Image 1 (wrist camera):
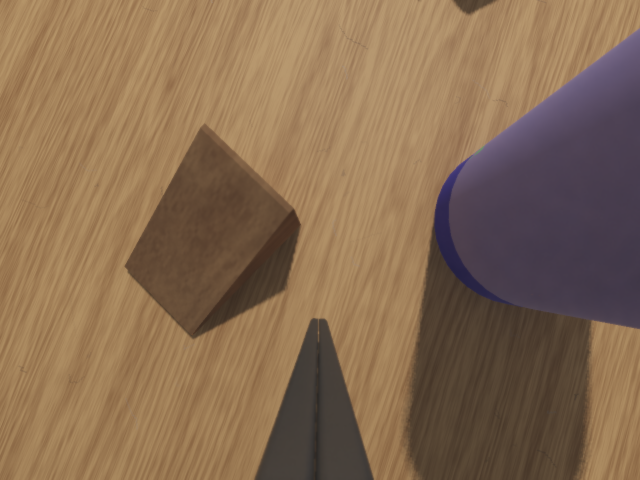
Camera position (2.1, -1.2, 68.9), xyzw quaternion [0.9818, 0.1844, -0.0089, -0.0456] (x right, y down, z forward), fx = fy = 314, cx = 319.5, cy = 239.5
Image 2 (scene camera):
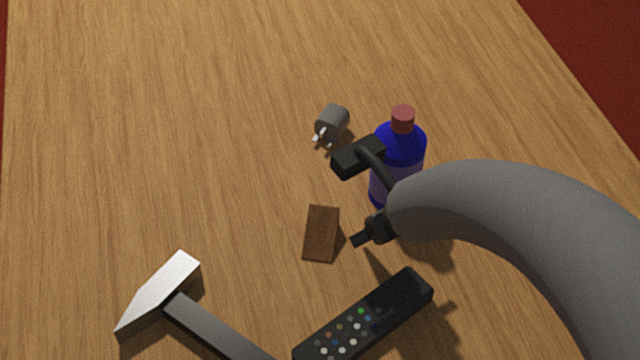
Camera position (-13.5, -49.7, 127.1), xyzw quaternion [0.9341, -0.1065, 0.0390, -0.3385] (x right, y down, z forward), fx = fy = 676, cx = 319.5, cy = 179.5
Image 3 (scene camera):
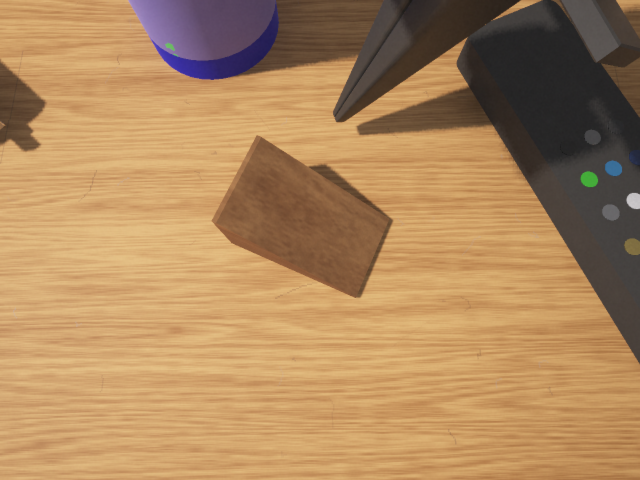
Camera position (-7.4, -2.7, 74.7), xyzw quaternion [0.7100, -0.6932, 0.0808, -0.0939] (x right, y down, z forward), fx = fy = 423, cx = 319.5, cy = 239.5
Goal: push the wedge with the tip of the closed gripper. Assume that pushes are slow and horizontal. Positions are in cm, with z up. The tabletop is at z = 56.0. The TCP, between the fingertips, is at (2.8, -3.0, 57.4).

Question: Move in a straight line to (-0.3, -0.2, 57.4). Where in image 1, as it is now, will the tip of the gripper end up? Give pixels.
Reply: (268, 219)

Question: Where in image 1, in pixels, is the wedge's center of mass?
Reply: (221, 226)

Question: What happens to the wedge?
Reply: It slides, and turns counterclockwise by about 15° (seen from above).

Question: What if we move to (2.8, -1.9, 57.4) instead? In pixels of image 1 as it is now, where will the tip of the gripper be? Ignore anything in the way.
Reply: (329, 293)

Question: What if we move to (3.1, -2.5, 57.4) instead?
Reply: (331, 313)

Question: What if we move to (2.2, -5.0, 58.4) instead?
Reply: (281, 378)
